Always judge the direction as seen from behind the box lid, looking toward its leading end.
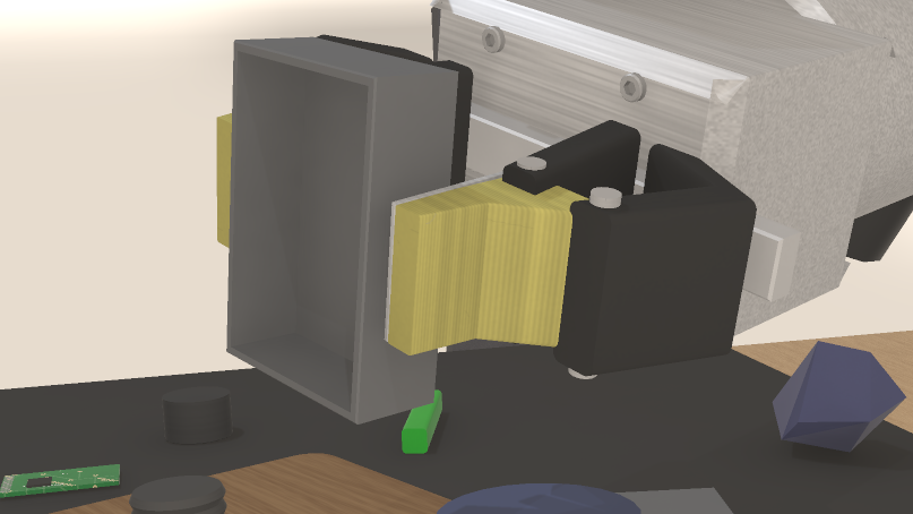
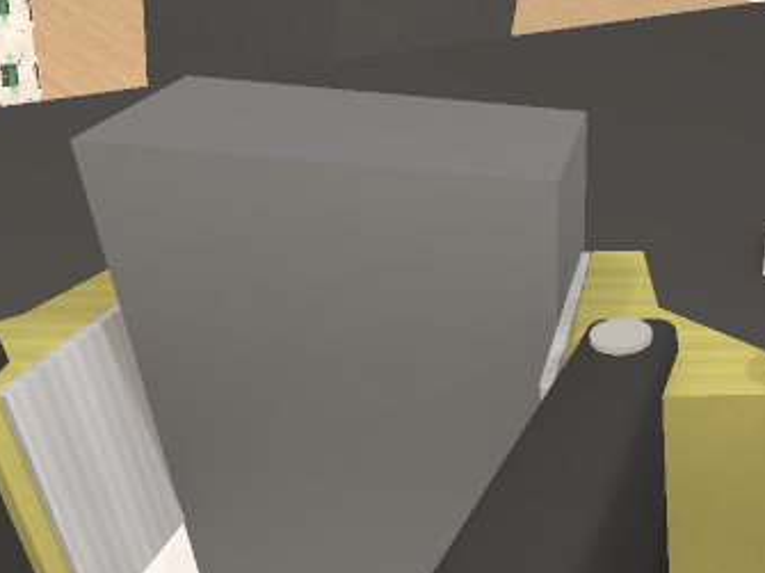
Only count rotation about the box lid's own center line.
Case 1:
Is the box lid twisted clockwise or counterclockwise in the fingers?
clockwise
